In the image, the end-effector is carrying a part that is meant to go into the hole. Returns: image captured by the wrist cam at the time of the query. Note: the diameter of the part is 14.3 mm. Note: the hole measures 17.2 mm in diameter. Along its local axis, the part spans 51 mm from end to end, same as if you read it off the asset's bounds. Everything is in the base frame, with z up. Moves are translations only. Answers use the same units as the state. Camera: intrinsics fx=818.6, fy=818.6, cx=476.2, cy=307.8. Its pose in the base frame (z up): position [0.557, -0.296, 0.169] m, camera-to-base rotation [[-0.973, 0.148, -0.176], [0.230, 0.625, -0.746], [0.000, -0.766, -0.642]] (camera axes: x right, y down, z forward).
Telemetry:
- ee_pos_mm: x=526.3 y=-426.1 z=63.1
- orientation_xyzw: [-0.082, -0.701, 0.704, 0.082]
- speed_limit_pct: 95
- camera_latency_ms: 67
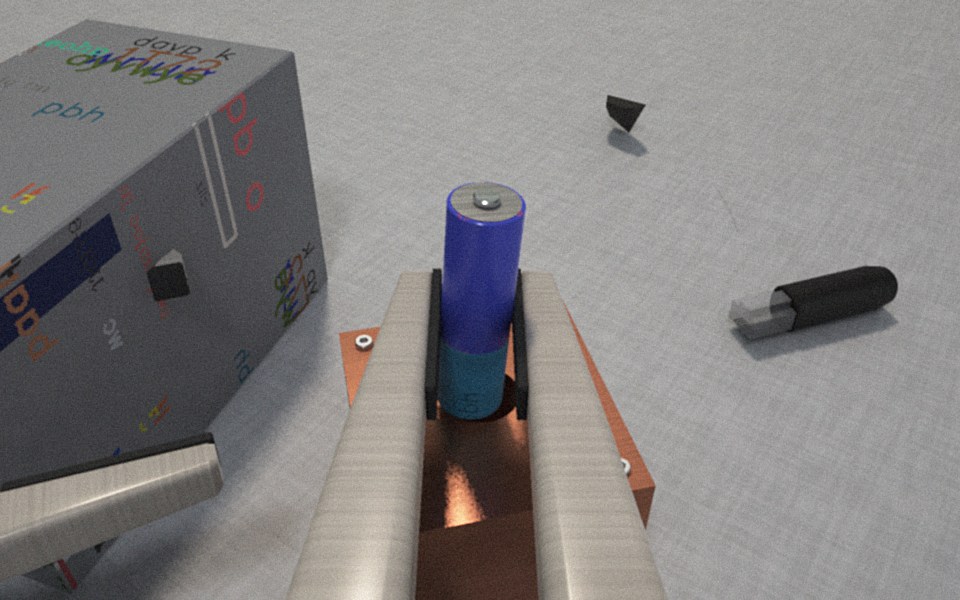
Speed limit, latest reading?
95%
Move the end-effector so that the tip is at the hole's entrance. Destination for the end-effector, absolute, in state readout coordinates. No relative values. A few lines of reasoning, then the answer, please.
Now at x=526.3 y=-426.1 z=63.1
Move by x=-3.2 y=-2.2 z=-2.3
x: 526.3 - 3.2 = 523.1
y: -426.1 - 2.2 = -428.3
z: 63.1 - 2.3 = 60.8
Final answer: x=523.1 y=-428.3 z=60.8
